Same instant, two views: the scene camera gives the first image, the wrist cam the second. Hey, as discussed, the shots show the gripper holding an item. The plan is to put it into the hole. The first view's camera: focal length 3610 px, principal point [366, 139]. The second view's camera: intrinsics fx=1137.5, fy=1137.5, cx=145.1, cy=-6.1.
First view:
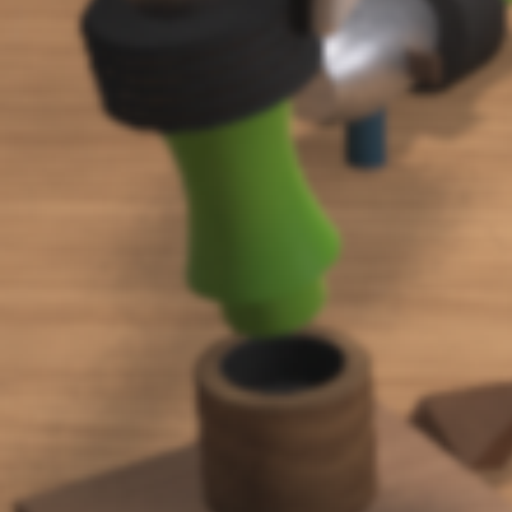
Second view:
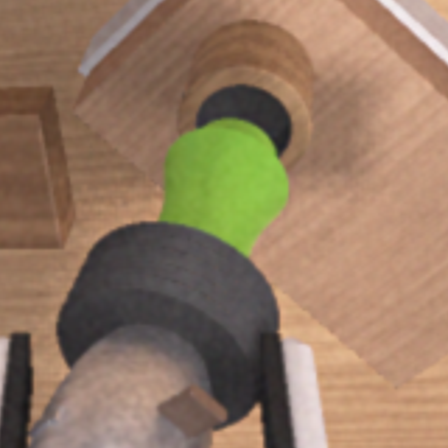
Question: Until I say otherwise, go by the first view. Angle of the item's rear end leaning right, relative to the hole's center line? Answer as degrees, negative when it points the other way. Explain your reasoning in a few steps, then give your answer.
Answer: Leading end at [275, 308]
30 mm back along its center line: [211, 68]
If it were straight, that would be at [259, 54]
The difference has a component of 48.9 px left
At about 9.6 px/mm, that's 48.9 / 9.6 = 5.1 mm
Its rear end leans asin(5.1 / 30) = 10° that way, so its leading end points right
=> -10
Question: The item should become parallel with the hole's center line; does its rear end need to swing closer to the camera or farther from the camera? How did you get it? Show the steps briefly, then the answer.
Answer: If it were straight, the item would be seen about 62° from end-on
It's seen about 59° from end-on
Its rear end leans 62 - 59 = 3° closer to the camera, so its leading end points farther from the camera
=> Farther
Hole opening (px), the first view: [282, 363]
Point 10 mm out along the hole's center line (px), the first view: [277, 281]
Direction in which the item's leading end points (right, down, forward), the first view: [0.21, 0.85, 0.48]
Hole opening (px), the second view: [243, 127]
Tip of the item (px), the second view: [236, 151]
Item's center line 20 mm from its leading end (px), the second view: [199, 247]
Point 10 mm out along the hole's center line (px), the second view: [237, 164]
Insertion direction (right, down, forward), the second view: [0.16, -0.40, 0.90]
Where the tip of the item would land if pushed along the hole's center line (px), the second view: [240, 127]
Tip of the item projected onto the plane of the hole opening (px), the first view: [278, 362]
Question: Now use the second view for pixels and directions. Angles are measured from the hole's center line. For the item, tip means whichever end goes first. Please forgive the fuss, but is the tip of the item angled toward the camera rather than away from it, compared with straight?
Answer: Yes
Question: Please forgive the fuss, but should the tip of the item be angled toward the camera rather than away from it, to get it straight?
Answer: No
